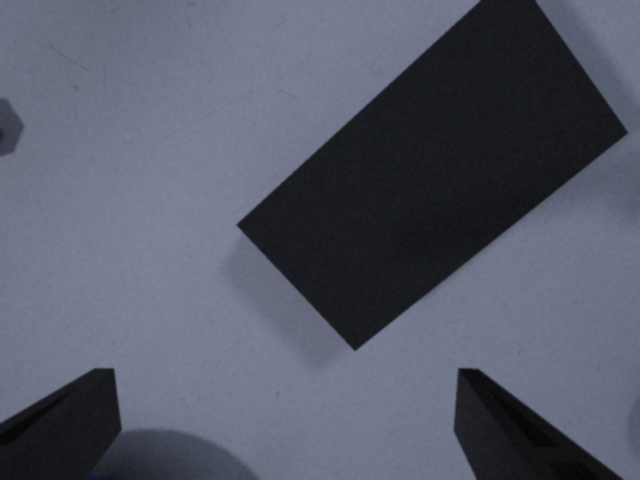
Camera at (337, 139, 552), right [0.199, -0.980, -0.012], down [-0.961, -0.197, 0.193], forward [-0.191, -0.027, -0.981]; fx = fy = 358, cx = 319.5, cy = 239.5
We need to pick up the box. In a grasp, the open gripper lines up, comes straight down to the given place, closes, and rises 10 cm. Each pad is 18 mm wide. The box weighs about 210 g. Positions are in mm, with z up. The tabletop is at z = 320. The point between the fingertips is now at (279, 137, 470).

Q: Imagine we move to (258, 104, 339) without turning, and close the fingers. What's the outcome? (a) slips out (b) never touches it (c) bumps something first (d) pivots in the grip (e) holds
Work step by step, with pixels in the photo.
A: Open fingertips: (285, 305) and (421, 305)
Their height above the table: 19 mm
Way in: clear.
The fingers overlap it by 35 mm from their tips.
They meet a corner or a slope.
That's too steep for friction to hold.
Answer: a
